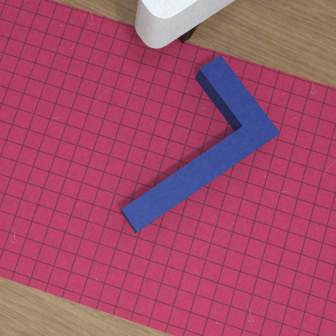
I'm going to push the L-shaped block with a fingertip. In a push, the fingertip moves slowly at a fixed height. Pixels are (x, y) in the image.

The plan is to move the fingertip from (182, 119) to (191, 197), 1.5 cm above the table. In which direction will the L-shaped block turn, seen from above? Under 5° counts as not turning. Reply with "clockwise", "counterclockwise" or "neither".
counterclockwise
